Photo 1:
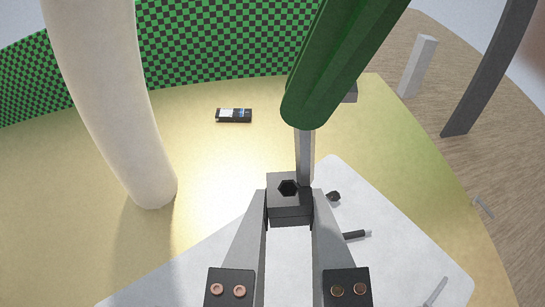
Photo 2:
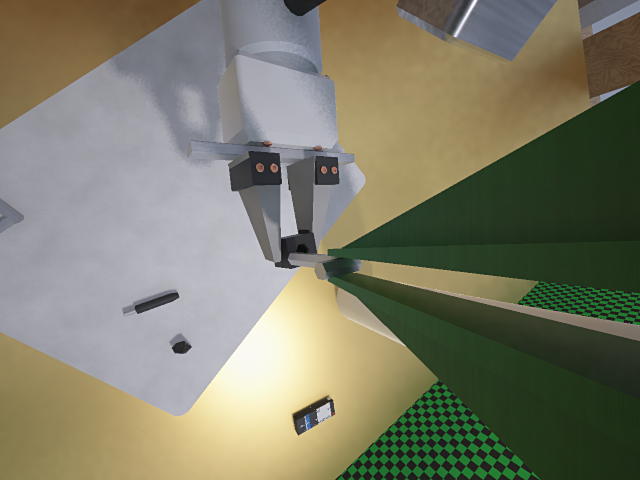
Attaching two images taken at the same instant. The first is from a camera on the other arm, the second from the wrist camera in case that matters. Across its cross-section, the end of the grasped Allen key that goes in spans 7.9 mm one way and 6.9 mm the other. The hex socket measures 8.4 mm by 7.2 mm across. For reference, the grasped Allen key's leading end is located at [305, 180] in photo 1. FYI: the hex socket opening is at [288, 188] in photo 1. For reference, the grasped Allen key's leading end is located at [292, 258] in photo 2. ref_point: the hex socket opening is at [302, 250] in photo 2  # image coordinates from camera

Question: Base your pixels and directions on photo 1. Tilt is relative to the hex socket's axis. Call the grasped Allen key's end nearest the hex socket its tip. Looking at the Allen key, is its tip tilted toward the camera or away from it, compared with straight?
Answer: toward
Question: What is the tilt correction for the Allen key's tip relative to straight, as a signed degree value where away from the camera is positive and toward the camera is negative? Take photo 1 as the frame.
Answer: +2.0°
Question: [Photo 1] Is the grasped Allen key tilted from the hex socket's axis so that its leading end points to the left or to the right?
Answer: right
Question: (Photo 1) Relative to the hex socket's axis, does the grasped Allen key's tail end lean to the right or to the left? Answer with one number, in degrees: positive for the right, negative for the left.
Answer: -3.3
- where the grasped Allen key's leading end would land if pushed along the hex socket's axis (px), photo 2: [292, 258]
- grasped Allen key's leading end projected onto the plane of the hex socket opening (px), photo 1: [305, 180]
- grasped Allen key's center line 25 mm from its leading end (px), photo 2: [318, 261]
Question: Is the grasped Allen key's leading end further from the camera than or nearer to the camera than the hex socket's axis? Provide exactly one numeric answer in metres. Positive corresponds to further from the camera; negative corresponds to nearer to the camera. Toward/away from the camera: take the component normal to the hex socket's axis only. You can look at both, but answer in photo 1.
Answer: +0.004
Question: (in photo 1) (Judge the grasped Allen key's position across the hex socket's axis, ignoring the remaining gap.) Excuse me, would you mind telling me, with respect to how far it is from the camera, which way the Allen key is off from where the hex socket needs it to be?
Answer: Too far from the camera
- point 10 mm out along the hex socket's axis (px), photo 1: [288, 175]
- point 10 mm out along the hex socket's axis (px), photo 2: [311, 250]
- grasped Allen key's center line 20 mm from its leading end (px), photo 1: [304, 151]
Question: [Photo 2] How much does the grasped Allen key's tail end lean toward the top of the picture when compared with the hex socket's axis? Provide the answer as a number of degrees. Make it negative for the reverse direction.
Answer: -1.7
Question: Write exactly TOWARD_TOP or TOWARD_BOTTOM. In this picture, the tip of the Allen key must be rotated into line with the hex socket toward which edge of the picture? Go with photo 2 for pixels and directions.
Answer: TOWARD_BOTTOM
